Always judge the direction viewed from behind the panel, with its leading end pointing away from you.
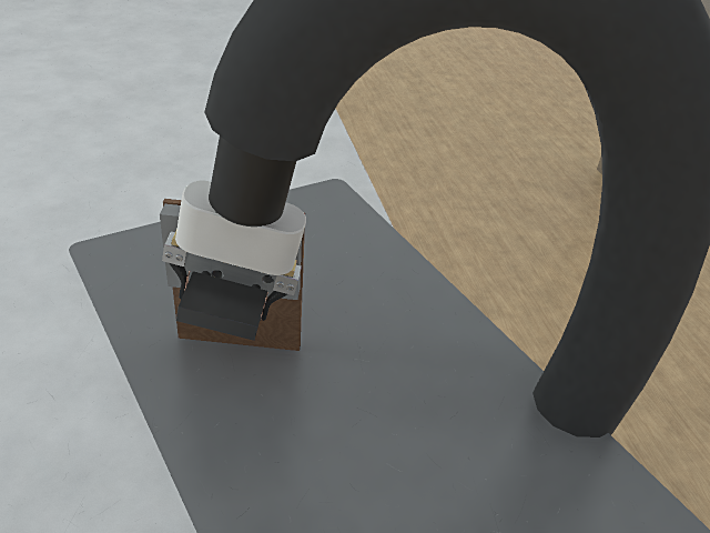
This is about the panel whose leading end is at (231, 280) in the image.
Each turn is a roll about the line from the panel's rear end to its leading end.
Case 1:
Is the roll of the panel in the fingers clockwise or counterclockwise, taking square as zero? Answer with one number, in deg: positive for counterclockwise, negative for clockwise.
0
